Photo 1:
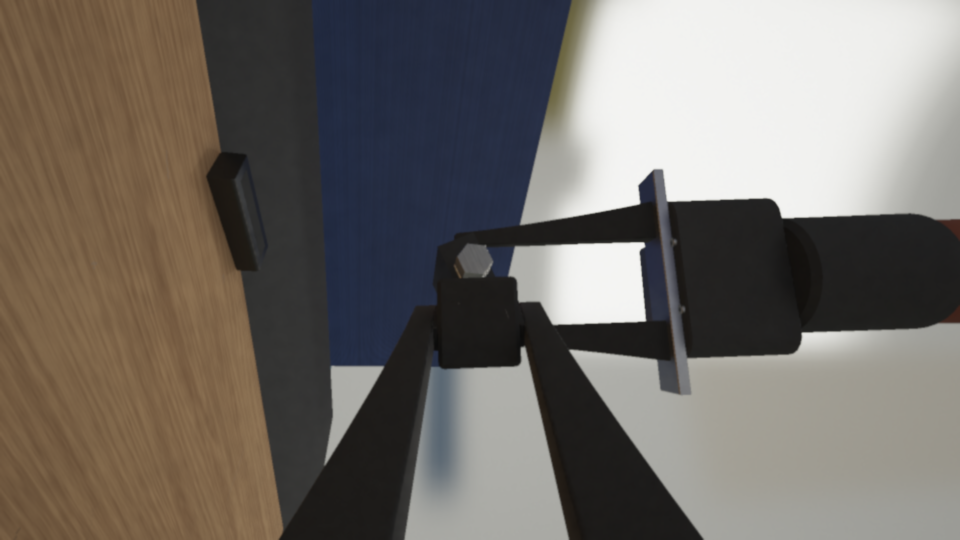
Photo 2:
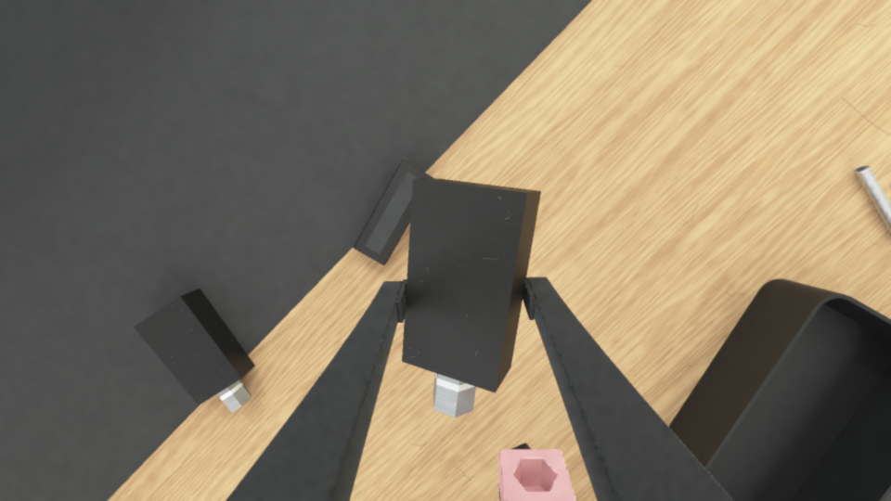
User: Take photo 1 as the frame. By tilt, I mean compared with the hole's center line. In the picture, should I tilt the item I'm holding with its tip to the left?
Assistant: Yes
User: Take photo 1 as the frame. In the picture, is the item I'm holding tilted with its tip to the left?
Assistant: No
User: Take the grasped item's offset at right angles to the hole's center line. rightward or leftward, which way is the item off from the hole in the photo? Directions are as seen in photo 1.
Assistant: leftward
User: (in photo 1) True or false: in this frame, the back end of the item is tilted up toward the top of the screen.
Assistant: False
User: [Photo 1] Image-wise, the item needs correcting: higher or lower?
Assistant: Lower
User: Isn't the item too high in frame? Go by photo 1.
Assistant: Yes
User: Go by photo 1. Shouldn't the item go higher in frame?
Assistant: No
